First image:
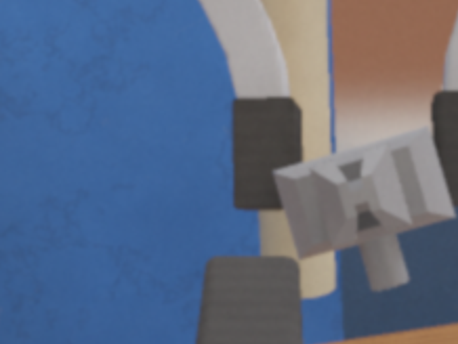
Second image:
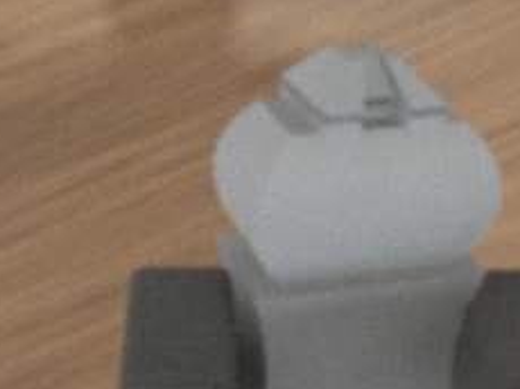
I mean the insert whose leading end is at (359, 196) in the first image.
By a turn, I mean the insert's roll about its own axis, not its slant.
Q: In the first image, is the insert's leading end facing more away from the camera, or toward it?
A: Toward
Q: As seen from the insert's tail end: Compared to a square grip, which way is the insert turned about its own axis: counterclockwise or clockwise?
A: Clockwise
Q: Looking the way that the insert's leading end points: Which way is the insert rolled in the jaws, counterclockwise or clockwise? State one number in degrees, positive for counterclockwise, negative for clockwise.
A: -15
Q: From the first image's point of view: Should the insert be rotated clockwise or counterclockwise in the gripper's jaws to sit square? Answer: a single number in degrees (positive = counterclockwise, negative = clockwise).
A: -15
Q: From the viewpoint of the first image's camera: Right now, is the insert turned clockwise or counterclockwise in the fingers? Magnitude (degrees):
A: 15° counterclockwise
